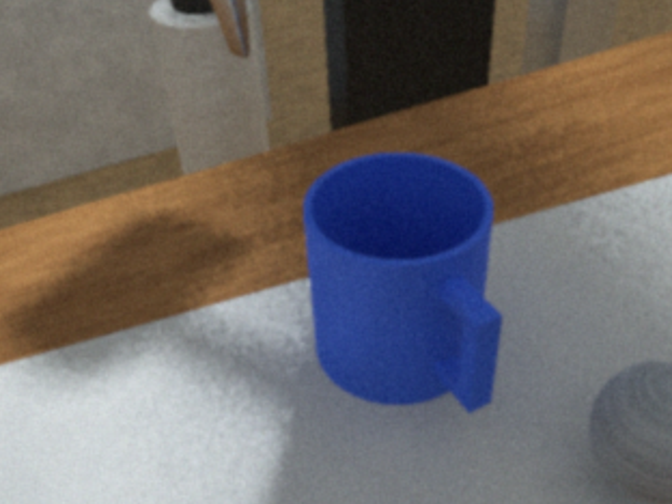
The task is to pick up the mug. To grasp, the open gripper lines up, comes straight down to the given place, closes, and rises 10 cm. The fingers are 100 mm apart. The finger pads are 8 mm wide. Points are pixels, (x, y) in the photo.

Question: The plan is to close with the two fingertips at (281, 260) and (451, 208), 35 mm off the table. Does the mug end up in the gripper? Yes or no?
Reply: No
